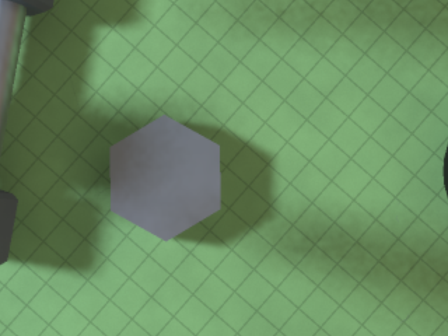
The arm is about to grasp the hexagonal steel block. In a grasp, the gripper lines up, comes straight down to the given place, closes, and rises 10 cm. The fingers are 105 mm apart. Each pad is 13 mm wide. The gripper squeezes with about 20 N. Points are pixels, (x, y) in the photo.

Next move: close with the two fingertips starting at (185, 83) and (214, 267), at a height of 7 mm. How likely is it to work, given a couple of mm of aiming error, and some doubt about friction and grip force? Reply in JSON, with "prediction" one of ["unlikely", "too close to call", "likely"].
{"prediction": "too close to call"}
